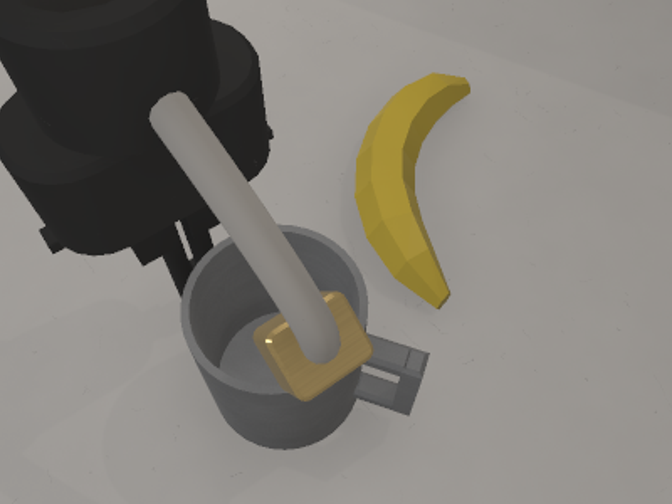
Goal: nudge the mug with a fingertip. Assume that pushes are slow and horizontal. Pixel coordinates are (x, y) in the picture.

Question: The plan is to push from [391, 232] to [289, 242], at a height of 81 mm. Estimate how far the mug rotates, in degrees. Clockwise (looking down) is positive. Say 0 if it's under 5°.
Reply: -30
